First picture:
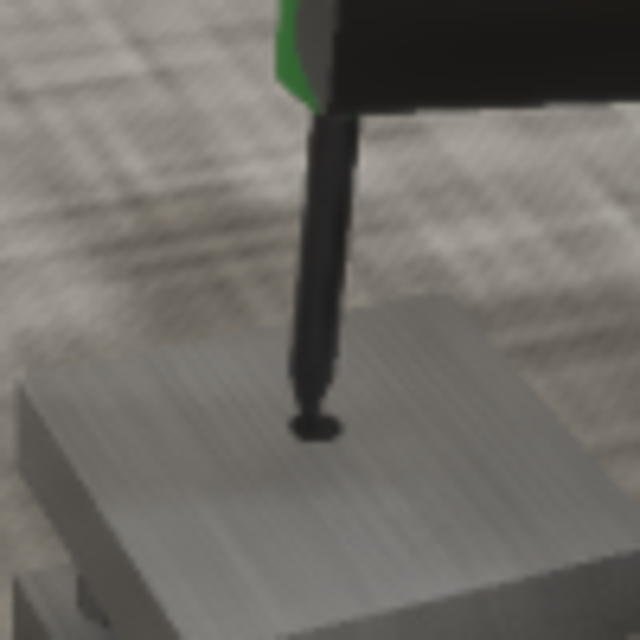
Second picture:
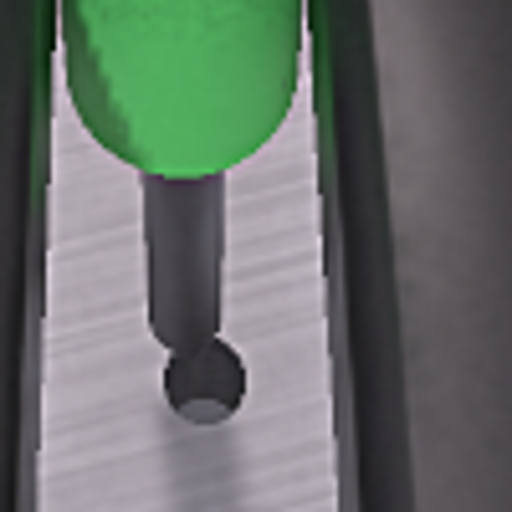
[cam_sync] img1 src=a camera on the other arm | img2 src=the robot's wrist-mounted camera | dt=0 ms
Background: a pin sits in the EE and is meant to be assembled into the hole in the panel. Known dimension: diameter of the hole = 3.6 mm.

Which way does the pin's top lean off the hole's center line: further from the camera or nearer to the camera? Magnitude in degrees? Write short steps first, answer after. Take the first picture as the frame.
If it were straight, the pin would be seen about 54° from end-on
It's seen about 54° from end-on
Its top leans 54 - 54 = 0°
Answer: 0 degrees
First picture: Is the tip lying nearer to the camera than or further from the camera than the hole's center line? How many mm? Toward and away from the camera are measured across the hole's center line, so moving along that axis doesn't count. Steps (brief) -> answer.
The first picture: tip at [306, 429], hole at [315, 427]
The second picture: tip at [185, 356], hole at [204, 380]
Let g be the gap along the axis, d the offset away from the first picture's camera, and s the offset to the right in the first picture
s ≈ -0.6 mm
In the first picture it looks -0.2 mm out along the axis: 0.81 g + 0.59 d = -0.2
In the second picture it looks -0.8 mm across the axis (right is positive): 0.97 d - 0.23 s = -0.8
Solving: g = 0.5 mm, d = -1.0 mm
Answer: 1.0 mm nearer
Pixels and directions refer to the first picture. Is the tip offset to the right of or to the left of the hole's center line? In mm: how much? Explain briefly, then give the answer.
Tip at [306, 429], hole at [315, 427]
Gap along the axis ≈ 0.5 mm
Pushed straight in, it lands at [305, 434]
Its miss has a component of 8.6 px to the left
Scale that way ≈ 14.92 px/mm
Offset = 8.6 / 14.92 = 0.6 mm
Answer: 0.6 mm left
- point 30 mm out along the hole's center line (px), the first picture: [353, 29]
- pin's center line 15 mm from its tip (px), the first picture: [324, 239]
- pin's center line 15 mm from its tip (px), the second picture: [184, 209]
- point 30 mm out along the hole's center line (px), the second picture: [206, 46]
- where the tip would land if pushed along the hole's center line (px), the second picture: [185, 360]
